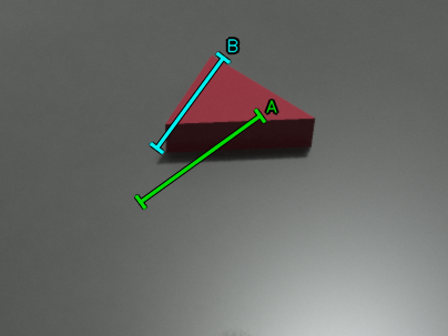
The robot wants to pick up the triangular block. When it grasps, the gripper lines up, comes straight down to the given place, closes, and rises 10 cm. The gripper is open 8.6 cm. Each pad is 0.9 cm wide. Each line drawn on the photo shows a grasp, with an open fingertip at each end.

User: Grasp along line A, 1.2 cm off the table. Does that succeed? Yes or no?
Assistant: No
